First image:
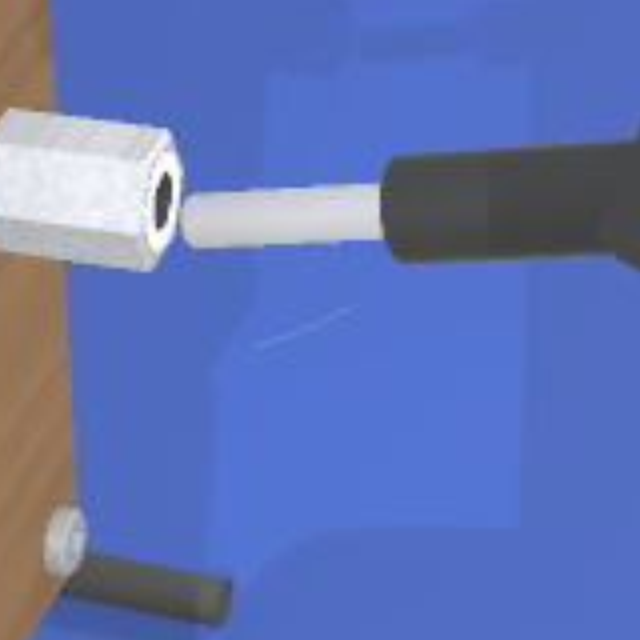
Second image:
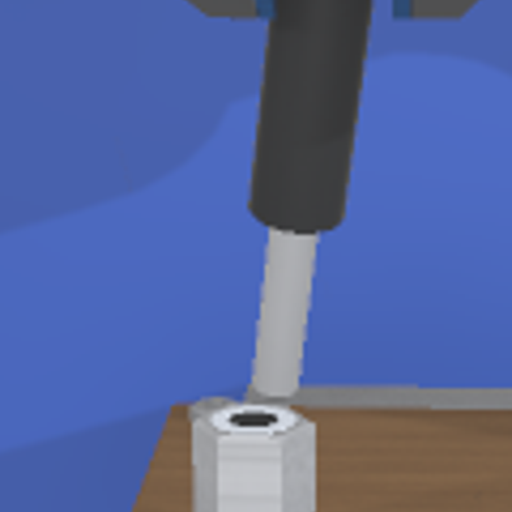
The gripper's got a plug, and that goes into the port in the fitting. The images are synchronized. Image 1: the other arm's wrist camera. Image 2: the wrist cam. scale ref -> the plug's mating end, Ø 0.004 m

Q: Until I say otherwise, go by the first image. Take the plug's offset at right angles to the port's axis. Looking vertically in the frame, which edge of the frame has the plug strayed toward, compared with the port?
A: The bottom edge
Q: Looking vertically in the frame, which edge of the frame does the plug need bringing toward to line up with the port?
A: The top edge
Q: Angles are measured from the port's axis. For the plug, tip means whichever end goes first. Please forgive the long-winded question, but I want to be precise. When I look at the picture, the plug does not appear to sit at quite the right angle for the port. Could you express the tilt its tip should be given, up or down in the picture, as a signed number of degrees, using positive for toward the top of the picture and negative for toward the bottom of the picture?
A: +9.6°
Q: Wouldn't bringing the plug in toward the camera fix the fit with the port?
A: No
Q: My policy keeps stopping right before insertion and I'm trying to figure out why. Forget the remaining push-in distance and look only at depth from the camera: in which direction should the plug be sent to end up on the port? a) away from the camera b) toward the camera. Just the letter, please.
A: a
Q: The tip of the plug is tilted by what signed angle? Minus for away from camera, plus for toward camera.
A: -14.2°
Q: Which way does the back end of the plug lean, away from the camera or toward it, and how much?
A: Toward the camera, 14.2 degrees.
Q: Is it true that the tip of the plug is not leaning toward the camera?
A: Yes
